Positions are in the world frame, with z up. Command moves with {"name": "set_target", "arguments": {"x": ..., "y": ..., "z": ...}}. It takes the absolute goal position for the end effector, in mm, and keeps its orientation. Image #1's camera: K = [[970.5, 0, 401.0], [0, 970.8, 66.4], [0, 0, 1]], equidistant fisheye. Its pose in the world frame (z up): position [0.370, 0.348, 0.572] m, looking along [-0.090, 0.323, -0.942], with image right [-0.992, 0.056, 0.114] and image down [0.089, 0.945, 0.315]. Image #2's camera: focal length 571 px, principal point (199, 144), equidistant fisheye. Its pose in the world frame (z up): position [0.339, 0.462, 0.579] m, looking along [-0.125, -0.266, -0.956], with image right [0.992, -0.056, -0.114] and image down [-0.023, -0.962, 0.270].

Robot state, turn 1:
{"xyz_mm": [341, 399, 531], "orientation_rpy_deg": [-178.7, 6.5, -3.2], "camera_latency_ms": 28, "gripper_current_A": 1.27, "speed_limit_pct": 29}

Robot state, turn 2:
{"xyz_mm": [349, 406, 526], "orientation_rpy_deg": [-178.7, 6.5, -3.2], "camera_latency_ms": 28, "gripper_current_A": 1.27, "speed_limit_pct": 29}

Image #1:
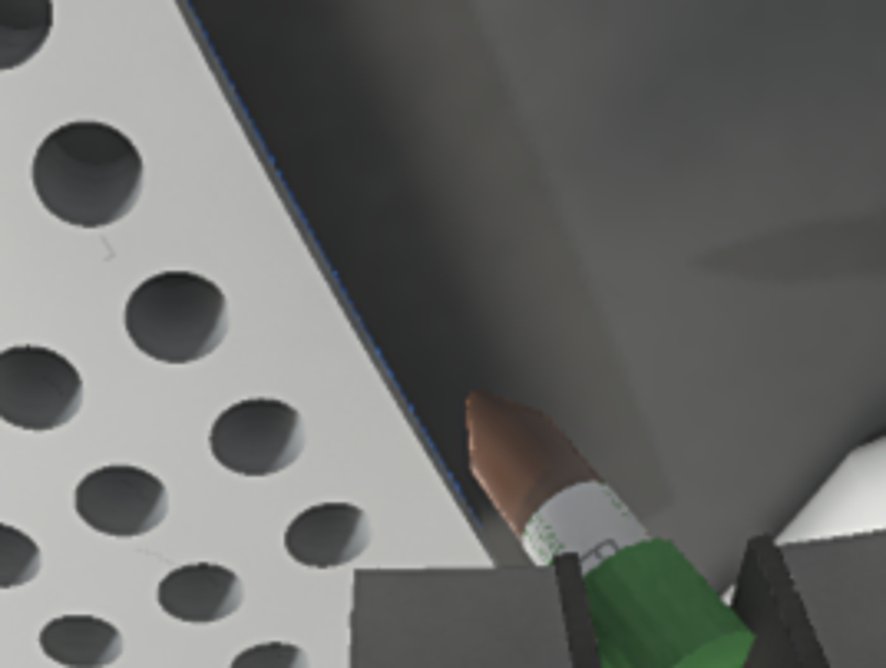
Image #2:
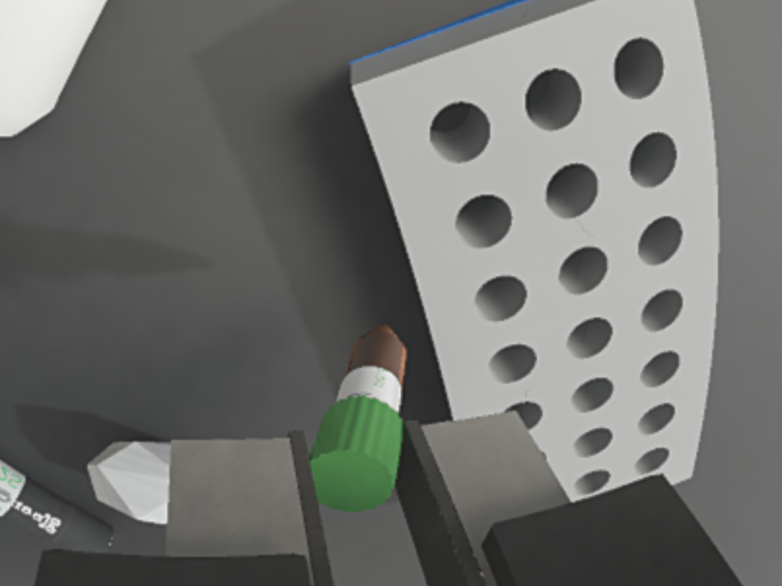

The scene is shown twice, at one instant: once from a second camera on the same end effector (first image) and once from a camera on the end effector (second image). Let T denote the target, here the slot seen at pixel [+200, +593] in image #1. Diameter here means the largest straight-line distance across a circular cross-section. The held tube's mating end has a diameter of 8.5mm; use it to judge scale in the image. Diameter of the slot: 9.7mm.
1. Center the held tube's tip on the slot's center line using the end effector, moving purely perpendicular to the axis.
{"name": "set_target", "arguments": {"x": 379, "y": 430, "z": 532}}
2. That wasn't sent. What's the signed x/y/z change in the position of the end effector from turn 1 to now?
[8, 7, -5]
